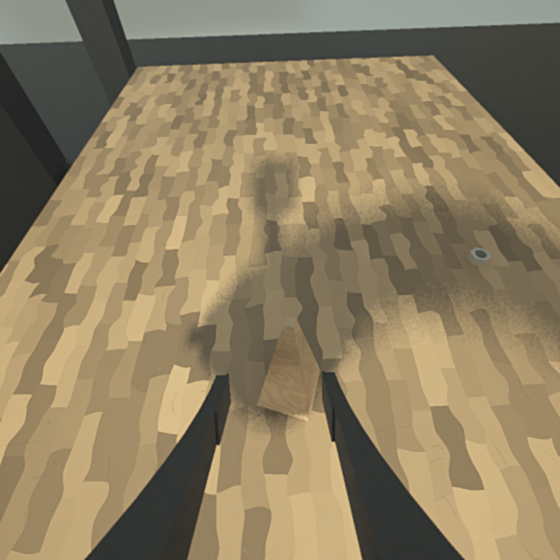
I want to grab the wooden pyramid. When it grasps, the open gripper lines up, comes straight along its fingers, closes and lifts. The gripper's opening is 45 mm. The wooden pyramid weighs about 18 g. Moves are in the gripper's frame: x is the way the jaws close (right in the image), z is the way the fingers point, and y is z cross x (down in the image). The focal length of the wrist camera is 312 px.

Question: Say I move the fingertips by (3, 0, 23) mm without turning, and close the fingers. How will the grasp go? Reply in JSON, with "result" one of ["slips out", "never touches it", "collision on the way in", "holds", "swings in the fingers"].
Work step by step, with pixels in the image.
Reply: Open fingertips: (241, 365) and (320, 363)
Their height above the table: 24 mm
Way in: clear.
The fingers overlap it by 26 mm from their tips.
Width at the pads: 27 mm
Once gripped, the pads press on it about 15° from head-on.
Weight: about 18 g
Center of mass: (289, 373)
The pads can hold that.
Answer: {"result": "holds"}
